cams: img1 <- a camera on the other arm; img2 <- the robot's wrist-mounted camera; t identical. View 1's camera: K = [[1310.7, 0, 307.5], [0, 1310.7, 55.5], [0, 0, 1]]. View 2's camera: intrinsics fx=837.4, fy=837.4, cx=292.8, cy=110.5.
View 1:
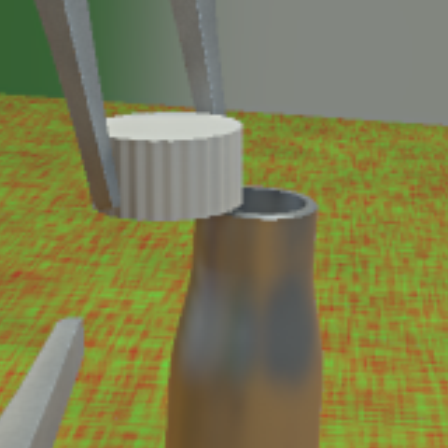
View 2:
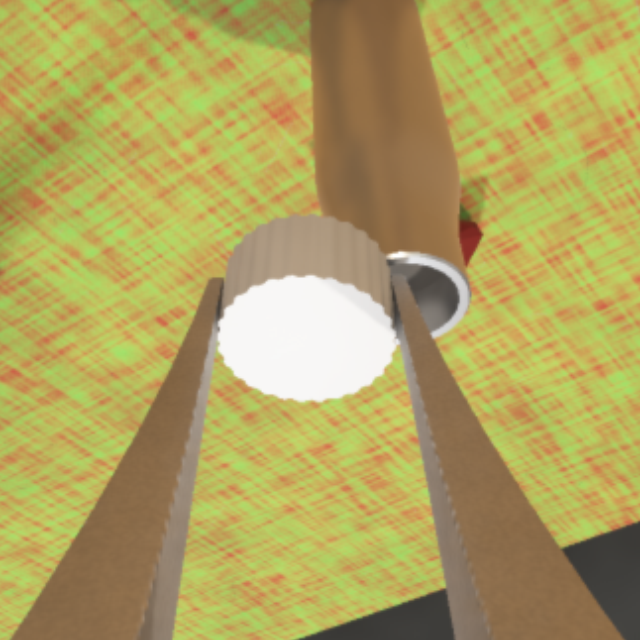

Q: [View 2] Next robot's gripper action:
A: Tilt the grasped lid's tail end 3° away from the camera, pivoting on its leading end. Shift the grasped lid 20 mm right and 11 mm away from the camera. Then push it straight on.
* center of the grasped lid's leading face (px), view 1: [167, 201]
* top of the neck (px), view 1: [256, 200]
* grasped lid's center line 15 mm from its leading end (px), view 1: [166, 137]
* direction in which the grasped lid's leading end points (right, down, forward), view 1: [0.00, 0.99, 0.14]
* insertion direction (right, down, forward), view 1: [-0.06, 0.99, 0.14]
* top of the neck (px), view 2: [404, 302]
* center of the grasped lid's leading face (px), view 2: [308, 278]
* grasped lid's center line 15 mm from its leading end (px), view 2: [306, 331]
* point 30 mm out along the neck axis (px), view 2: [422, 422]
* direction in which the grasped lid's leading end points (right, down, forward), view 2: [0.04, -0.53, 0.85]
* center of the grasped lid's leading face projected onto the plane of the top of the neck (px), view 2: [307, 273]
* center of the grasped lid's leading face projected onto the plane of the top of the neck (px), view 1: [166, 206]
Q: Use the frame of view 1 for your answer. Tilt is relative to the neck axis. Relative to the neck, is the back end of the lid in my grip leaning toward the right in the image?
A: No
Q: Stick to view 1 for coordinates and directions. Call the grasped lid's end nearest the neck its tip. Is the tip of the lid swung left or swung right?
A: It's swung right.
